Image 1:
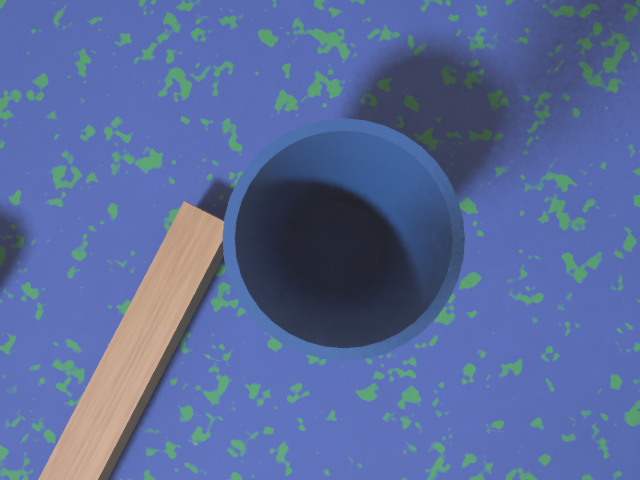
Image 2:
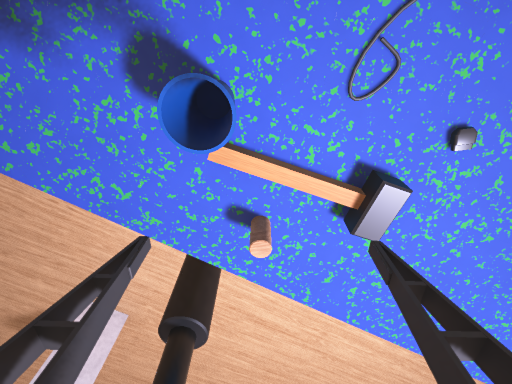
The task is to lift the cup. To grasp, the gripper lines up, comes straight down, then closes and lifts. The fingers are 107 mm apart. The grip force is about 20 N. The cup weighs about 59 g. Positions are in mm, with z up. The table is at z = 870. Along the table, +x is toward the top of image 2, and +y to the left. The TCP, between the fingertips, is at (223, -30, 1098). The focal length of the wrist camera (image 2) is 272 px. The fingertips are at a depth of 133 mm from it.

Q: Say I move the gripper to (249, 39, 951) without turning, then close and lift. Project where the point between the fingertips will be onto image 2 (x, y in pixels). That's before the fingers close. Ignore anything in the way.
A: (187, 124)

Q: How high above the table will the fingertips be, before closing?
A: 81 mm

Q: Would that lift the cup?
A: Yes

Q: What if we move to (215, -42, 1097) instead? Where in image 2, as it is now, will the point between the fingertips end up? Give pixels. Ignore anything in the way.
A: (283, 256)

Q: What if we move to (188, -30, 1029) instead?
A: (259, 226)
